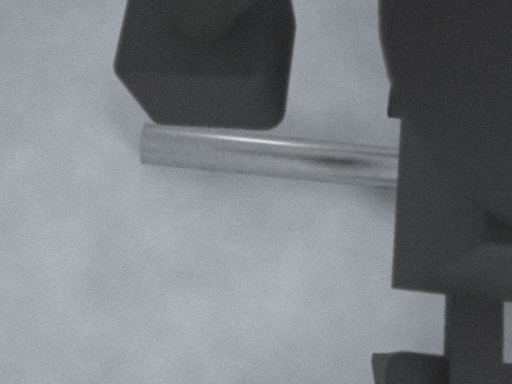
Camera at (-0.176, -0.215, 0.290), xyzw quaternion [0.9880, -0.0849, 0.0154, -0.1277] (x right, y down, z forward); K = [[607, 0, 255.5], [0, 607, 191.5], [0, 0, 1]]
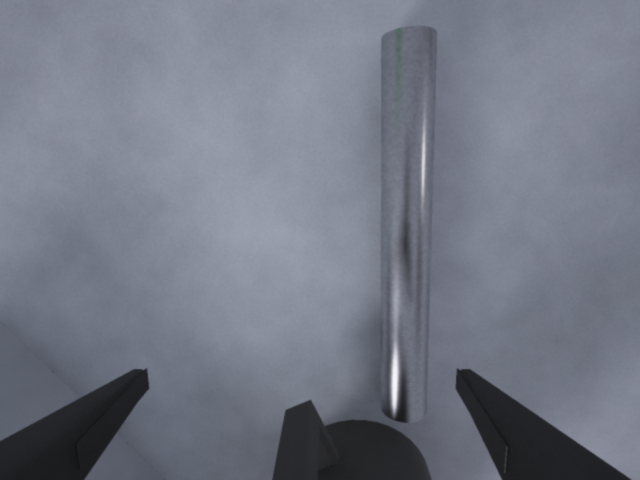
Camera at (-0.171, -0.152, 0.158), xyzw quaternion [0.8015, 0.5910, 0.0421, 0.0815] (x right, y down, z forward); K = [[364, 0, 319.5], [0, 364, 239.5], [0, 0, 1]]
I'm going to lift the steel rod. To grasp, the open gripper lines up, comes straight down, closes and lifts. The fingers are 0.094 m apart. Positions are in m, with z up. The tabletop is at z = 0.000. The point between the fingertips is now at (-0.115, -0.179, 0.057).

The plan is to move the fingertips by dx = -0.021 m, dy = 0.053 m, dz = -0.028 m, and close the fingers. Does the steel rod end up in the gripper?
No.
